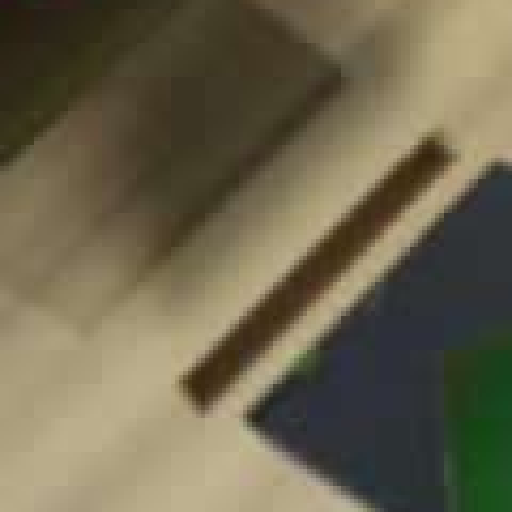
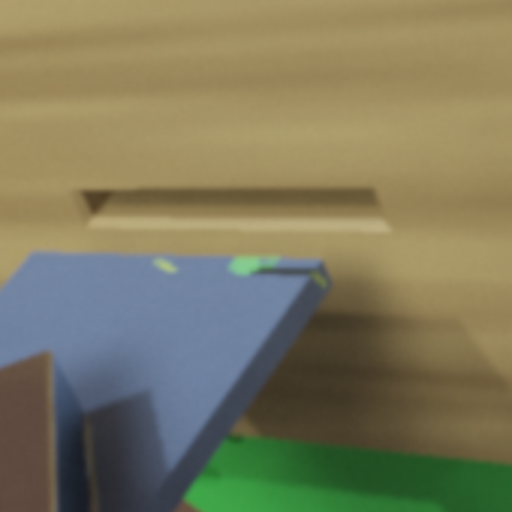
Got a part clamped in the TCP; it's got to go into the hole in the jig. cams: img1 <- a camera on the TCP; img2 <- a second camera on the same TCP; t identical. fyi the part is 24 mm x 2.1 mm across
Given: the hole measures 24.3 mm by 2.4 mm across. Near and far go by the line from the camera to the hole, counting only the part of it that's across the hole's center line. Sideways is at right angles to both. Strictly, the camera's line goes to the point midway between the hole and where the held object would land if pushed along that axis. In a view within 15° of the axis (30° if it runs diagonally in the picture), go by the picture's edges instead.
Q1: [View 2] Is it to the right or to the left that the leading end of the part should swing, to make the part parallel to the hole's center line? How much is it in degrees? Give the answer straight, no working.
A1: 0°
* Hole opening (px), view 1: [321, 266]
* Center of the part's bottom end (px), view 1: [376, 294]
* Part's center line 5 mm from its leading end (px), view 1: [422, 319]
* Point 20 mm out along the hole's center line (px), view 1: [508, 366]
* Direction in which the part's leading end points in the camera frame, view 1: [-0.51, -0.17, 0.84]
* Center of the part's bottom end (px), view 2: [174, 265]
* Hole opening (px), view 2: [219, 209]
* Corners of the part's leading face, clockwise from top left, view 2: [33, 249], [323, 257], [334, 283], [45, 272]
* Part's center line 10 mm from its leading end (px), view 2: [99, 362]
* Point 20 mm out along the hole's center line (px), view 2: [70, 401]
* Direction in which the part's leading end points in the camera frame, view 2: [0.55, -0.65, 0.53]
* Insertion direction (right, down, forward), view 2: [0.54, -0.65, 0.53]
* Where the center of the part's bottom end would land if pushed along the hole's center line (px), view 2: [218, 209]
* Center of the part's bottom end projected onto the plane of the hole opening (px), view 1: [322, 265]
